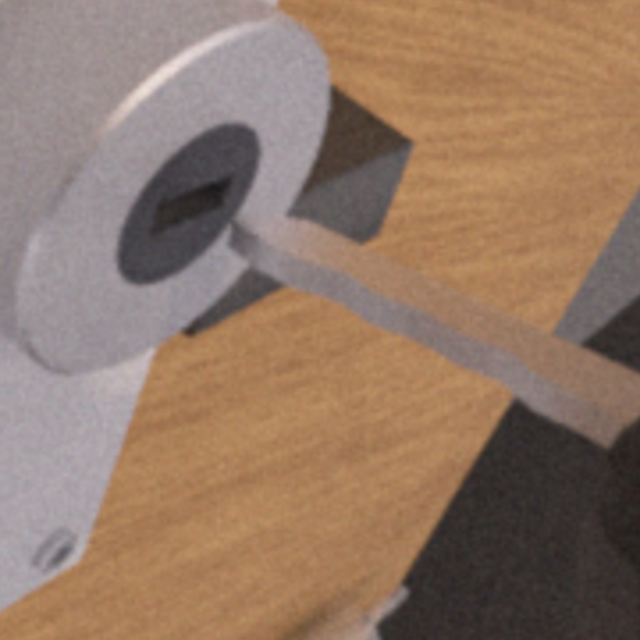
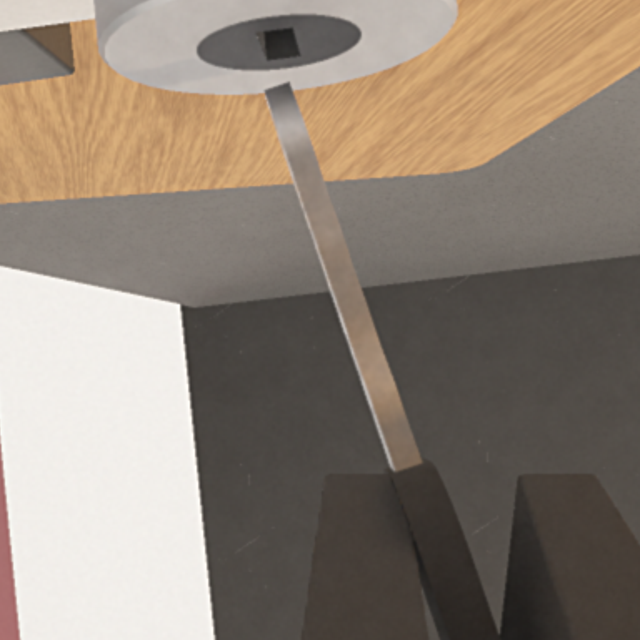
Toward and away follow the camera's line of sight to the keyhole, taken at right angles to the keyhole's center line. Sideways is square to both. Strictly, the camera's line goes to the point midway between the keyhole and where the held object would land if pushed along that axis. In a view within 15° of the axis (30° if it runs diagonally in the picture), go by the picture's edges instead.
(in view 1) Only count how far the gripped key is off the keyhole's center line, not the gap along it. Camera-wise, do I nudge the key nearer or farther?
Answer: nearer

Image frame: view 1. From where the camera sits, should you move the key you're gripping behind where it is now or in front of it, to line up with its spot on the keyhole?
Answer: In front

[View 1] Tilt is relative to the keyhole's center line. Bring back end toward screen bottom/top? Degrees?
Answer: Toward screen bottom, 9°

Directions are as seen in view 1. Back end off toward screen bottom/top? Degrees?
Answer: Toward screen top, 9°

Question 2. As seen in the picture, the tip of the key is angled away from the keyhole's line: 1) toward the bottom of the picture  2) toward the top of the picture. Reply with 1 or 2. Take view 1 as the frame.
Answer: 1

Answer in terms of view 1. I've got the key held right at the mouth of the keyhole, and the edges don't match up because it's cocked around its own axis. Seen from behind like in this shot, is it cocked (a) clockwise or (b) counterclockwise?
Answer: a

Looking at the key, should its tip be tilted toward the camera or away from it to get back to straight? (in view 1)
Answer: toward
